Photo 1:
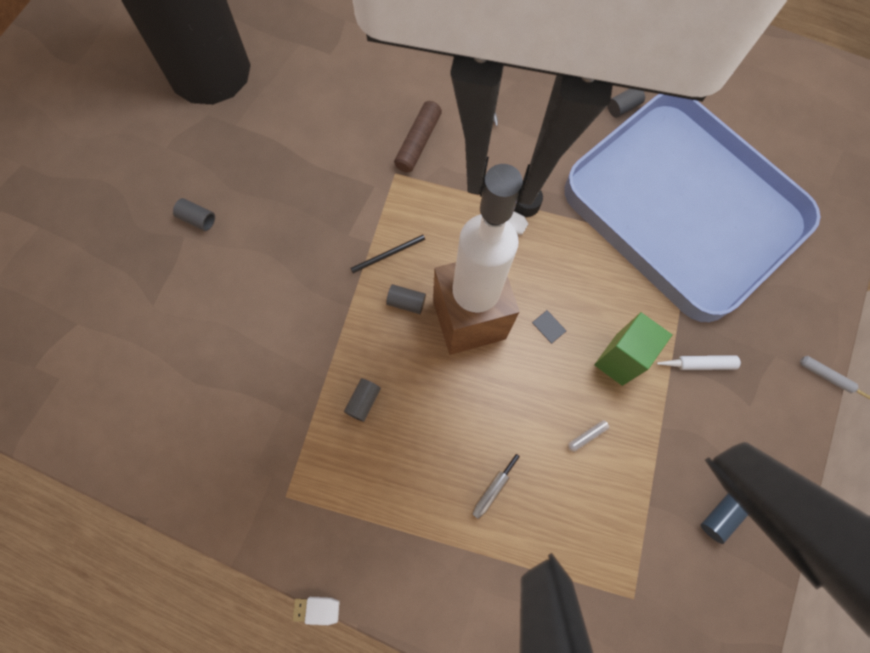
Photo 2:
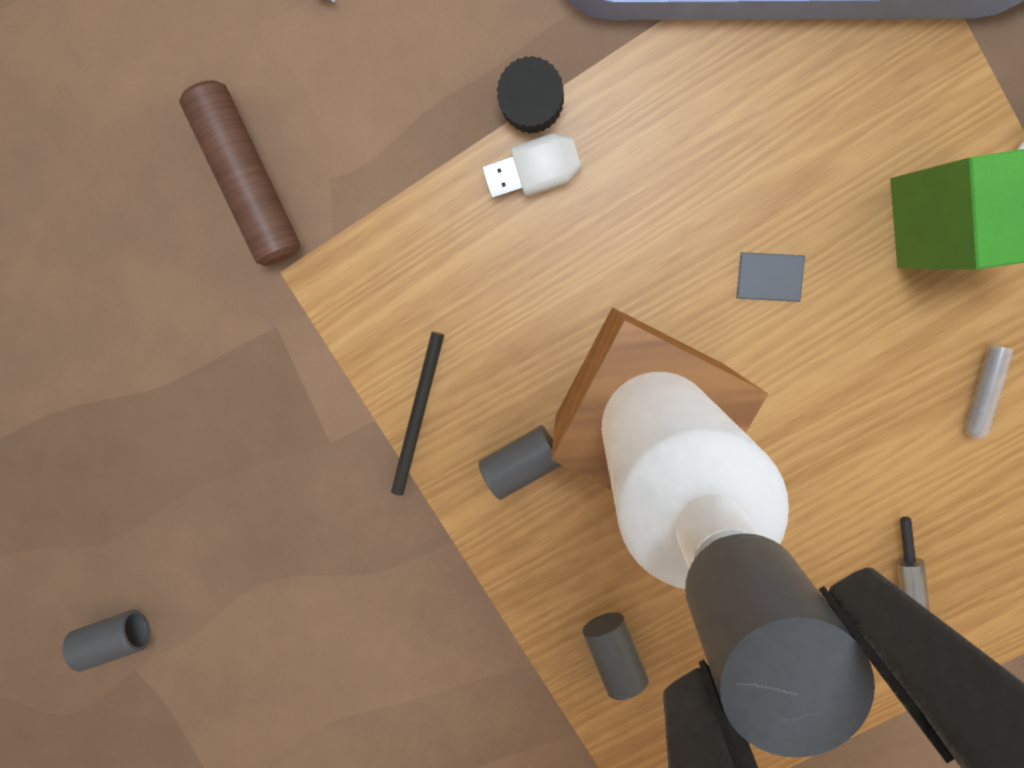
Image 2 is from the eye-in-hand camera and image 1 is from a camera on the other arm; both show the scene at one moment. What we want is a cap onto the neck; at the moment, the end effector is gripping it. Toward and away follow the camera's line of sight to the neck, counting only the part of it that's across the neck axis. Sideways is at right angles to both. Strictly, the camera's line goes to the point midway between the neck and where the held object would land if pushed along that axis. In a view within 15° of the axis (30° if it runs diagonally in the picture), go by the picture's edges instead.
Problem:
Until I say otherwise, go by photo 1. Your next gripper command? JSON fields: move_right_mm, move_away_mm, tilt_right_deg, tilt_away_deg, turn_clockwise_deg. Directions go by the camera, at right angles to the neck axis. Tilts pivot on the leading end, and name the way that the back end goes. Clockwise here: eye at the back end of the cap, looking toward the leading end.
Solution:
{"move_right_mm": 0.0, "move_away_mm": 0.0, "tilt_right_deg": 0, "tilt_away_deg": 0, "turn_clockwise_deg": 0}
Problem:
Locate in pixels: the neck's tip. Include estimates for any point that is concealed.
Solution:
[494, 216]
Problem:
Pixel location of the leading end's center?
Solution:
[496, 209]
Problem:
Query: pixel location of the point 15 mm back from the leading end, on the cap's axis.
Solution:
[500, 194]
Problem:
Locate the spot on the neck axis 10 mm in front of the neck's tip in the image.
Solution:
[496, 207]
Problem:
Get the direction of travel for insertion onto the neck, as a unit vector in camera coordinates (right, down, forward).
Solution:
[-0.02, 0.30, 0.95]
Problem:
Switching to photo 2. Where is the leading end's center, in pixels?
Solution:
[743, 587]
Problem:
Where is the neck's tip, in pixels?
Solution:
[732, 567]
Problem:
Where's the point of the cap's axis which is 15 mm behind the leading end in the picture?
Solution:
[767, 634]
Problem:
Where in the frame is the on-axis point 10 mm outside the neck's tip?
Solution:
[746, 593]
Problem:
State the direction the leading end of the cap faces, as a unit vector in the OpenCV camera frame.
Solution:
[0.07, -0.15, 0.99]
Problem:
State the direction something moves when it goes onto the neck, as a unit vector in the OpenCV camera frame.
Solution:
[0.07, -0.16, 0.99]
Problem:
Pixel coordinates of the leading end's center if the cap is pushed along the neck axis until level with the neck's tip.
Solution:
[732, 567]
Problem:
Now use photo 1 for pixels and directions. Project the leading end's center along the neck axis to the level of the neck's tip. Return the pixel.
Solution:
[494, 216]
